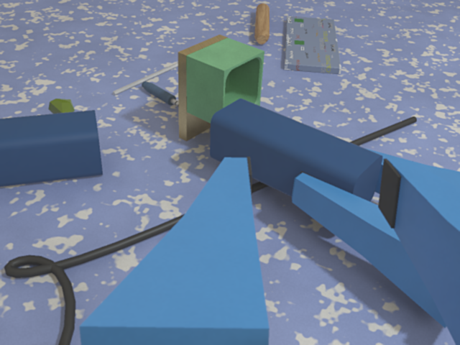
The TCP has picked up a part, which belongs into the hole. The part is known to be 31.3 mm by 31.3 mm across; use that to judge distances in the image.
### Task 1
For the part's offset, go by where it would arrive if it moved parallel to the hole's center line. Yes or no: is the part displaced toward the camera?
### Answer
Yes
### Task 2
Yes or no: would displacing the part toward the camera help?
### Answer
No
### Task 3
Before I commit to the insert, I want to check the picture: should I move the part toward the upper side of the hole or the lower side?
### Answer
Move it toward the upper side in the picture.
